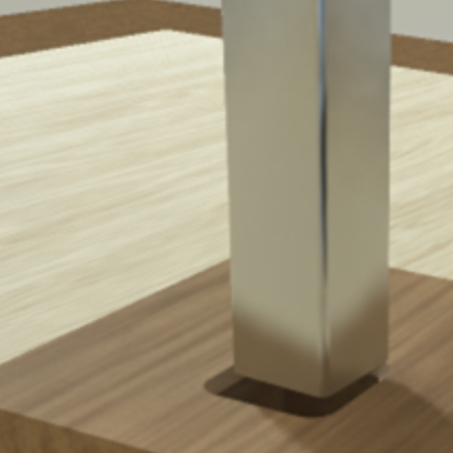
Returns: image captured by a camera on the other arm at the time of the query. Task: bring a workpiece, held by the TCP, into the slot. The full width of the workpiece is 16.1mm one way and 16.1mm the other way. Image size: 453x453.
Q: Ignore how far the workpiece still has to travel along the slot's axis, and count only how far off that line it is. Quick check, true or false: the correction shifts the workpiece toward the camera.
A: False
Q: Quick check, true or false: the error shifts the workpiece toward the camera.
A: True
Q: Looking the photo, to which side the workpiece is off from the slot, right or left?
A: Right
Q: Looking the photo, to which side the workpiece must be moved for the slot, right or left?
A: Left
